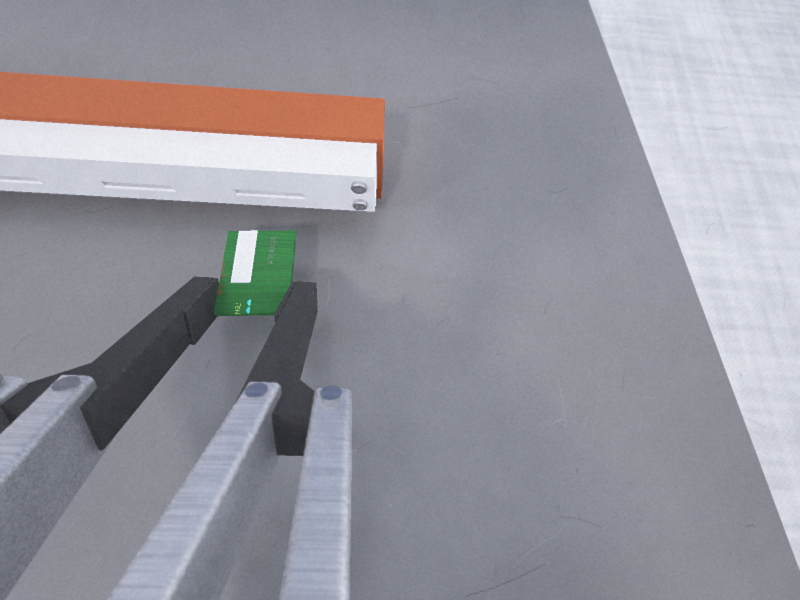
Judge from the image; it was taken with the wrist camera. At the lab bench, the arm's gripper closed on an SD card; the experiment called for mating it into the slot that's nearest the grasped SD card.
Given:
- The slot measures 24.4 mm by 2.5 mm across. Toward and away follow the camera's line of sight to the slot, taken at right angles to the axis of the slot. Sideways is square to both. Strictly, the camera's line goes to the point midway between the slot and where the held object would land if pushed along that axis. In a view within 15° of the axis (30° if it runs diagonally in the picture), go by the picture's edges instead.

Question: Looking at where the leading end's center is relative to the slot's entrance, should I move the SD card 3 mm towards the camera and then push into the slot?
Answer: No. Tilt the SD card's rear end 4° away from the camera, pivoting on its leading end. Turn it 3° clockwise, as seen from its rear end. Then make that move, and push it straight in.

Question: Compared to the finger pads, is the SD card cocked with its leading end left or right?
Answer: left

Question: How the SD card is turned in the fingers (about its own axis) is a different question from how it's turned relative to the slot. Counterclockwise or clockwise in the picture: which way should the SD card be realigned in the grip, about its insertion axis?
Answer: clockwise

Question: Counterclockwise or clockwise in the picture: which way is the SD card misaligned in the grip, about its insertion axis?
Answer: counterclockwise
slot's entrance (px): (269, 194)
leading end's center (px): (262, 231)
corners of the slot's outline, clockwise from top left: (234, 190), (302, 194), (303, 198), (236, 194)
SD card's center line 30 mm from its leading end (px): (252, 309)
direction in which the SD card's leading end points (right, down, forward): [-0.02, -0.92, 0.38]
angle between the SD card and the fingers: 39°
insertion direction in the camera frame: [0.03, -0.94, 0.34]
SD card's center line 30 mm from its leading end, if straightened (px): (249, 310)
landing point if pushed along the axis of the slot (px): (268, 199)
